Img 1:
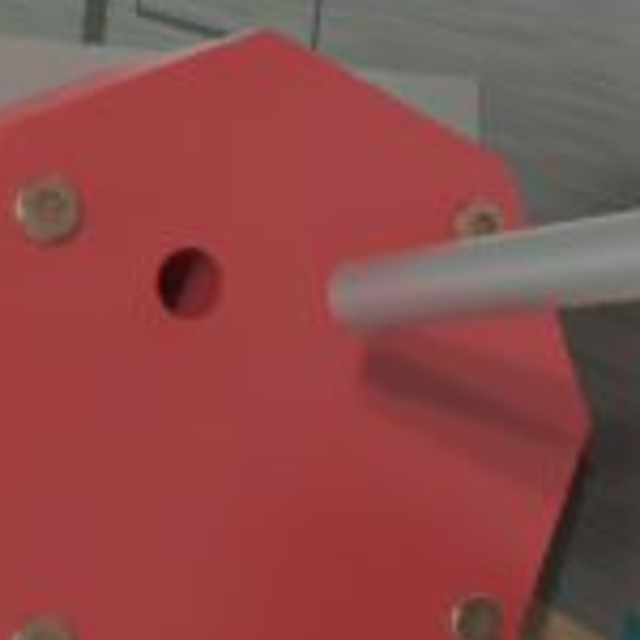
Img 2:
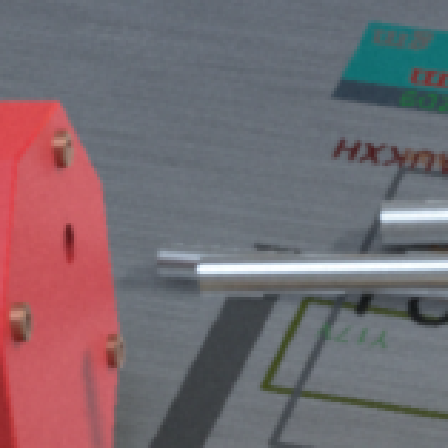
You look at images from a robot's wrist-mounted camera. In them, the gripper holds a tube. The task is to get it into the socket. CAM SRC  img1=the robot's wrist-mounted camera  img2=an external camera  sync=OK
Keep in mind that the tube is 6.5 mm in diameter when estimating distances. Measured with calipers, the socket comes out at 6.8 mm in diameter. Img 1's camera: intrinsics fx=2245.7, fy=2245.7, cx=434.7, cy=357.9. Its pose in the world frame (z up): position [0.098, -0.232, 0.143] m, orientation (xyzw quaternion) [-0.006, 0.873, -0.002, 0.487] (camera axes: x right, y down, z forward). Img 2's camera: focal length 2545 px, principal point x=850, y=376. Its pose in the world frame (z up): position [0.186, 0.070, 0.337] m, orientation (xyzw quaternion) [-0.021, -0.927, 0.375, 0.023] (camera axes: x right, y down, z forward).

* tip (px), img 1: x=359, y=295
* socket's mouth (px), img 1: x=190, y=283
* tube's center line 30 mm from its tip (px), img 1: x=577, y=263
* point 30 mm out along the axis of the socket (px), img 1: x=349, y=276
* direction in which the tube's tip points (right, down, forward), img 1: [-0.58, 0.06, 0.81]
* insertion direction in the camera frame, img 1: [-0.53, -0.01, 0.85]
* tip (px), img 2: x=200, y=276
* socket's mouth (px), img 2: x=69, y=243
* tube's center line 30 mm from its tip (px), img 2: x=386, y=273
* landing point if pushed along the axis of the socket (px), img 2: x=76, y=278
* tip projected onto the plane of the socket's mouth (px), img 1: x=253, y=298
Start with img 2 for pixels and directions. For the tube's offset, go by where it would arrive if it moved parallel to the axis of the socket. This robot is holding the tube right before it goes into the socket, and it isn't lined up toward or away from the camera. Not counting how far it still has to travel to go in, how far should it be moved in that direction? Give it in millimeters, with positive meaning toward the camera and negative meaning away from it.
+4 mm
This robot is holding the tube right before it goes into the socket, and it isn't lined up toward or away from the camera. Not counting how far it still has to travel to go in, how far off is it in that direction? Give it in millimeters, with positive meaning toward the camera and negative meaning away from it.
-4 mm
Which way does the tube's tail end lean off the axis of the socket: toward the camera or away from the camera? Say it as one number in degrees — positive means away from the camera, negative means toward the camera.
5.4
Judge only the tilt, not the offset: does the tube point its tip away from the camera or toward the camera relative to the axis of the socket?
toward
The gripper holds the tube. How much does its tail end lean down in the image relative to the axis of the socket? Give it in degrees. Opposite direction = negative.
0.2
